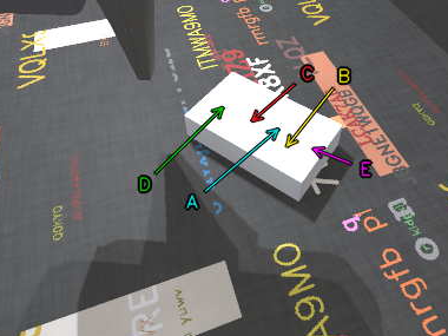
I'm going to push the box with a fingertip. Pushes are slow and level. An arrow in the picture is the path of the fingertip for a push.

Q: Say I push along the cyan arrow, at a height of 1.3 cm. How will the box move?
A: It slides, and turns counterclockwise by about 25° (seen from above).
